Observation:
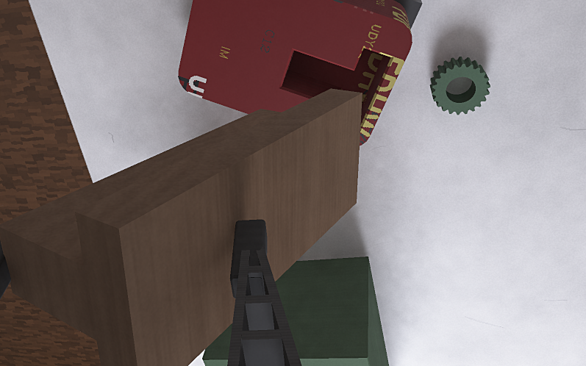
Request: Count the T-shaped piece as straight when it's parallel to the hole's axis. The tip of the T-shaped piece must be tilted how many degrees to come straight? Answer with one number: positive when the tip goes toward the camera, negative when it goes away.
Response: +5.0°
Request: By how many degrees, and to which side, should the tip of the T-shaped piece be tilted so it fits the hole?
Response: 23.9° to the left
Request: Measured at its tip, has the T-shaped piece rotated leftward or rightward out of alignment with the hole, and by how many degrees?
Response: Rightward, 23.9°
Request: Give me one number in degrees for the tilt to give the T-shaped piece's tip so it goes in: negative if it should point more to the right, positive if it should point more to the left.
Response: +23.9°
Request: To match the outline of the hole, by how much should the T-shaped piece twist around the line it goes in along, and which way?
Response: Clockwise, 20.5°.
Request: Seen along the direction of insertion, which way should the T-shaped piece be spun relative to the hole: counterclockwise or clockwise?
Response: It should be spun clockwise.
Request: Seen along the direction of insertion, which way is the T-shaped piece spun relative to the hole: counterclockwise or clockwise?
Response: It's spun counterclockwise.
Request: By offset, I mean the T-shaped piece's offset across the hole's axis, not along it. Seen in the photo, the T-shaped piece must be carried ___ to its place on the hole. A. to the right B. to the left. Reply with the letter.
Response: A
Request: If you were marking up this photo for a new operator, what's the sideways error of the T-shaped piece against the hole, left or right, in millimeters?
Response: Left, 4.7 mm
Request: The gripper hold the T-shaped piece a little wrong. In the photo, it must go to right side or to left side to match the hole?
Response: Right side
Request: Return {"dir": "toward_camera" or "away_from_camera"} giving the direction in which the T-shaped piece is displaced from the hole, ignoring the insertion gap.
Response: {"dir": "toward_camera"}
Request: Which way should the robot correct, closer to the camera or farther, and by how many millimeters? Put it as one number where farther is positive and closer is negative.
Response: +1.2 mm
